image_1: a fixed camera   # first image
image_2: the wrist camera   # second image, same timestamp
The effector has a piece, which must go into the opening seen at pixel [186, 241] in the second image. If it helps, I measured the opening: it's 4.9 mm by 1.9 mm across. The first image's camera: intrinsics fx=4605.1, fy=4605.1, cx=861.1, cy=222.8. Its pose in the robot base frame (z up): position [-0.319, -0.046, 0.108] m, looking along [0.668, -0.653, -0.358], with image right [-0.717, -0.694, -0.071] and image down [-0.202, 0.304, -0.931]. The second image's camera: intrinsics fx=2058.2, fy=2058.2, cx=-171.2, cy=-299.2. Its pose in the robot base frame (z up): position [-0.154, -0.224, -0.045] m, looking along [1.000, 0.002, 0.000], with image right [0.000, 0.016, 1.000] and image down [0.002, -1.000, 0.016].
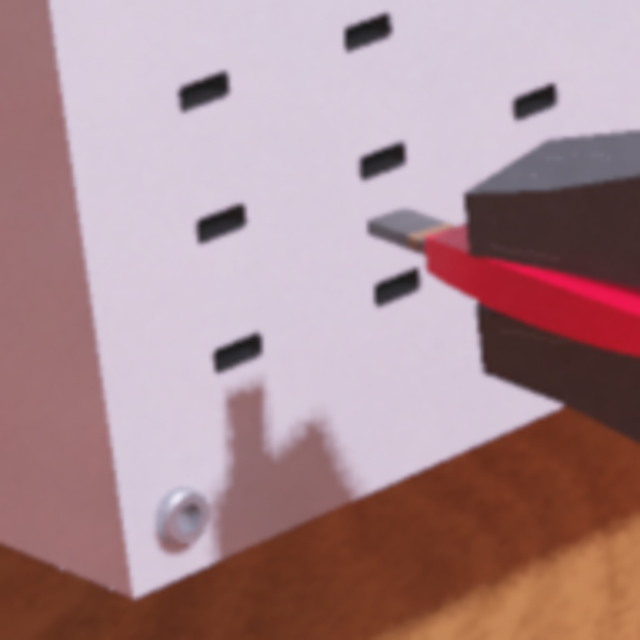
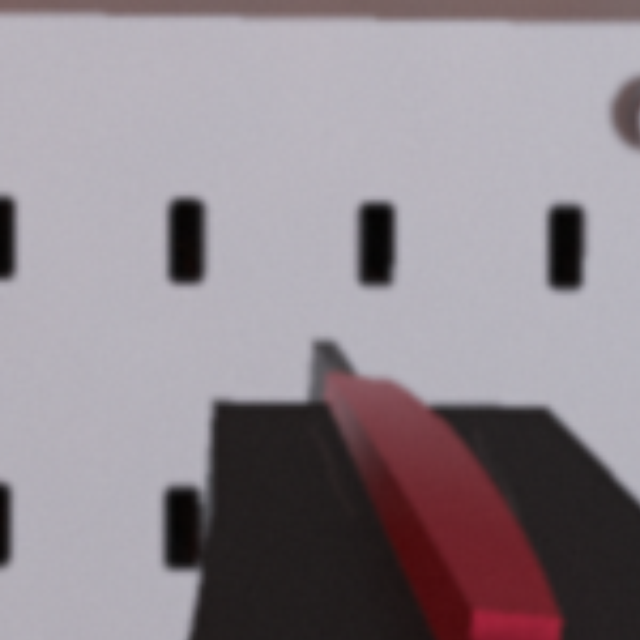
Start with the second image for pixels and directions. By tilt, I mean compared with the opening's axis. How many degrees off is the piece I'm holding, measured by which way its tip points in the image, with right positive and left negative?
2°

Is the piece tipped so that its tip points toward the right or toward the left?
Its tip points toward the right.
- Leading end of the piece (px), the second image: (321, 379)

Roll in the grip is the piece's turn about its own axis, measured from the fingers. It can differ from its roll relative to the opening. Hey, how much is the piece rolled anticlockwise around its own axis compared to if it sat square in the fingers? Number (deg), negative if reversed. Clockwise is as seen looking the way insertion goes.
-4
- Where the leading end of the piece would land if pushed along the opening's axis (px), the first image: (236, 174)
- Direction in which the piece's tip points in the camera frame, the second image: [0.04, 0.00, 1.00]
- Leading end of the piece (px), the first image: (385, 220)
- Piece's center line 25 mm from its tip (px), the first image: (601, 300)
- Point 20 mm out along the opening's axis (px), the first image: (379, 274)

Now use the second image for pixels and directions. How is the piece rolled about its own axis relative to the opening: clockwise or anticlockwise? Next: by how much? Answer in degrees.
Clockwise, 4 degrees

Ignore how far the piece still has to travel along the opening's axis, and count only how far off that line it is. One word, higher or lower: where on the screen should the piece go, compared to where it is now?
higher

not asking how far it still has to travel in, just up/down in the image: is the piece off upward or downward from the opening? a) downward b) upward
a
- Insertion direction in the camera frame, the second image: [0.00, 0.00, 1.00]
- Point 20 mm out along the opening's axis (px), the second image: (254, 343)
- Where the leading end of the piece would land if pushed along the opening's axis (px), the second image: (246, 277)
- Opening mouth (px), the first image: (221, 223)
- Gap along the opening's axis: 18.9 mm
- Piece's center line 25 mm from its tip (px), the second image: (446, 587)
